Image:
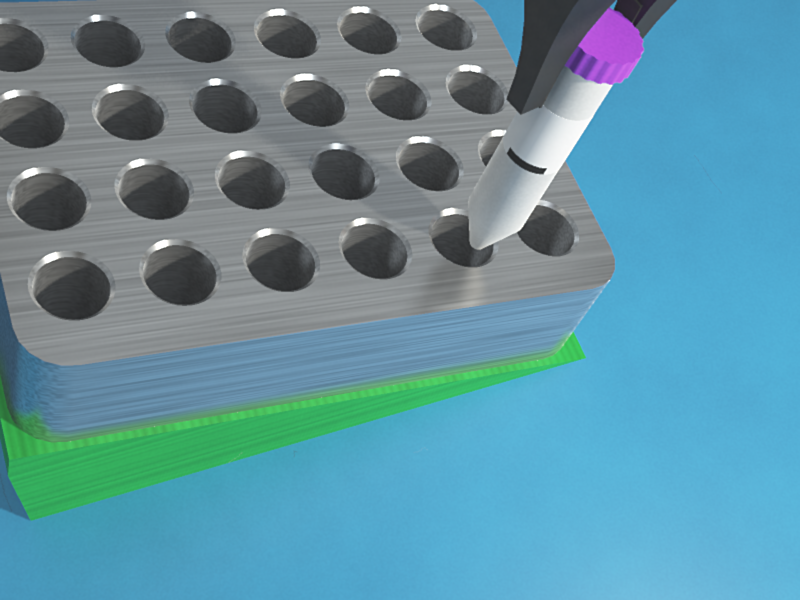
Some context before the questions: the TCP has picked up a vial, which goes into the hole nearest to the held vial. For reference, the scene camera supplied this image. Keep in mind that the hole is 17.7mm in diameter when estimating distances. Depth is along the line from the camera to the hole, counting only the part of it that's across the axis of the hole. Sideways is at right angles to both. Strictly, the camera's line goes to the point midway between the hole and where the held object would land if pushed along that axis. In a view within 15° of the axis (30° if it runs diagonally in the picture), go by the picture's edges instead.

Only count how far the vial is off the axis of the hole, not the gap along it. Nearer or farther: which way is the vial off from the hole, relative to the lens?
Nearer
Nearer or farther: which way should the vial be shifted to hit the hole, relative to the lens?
Farther
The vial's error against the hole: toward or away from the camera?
Toward
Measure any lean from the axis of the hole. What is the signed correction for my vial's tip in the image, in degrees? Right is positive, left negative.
2°
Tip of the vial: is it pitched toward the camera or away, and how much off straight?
Toward, 2°
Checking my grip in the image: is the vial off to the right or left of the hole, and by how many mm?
Right, 3.8 mm
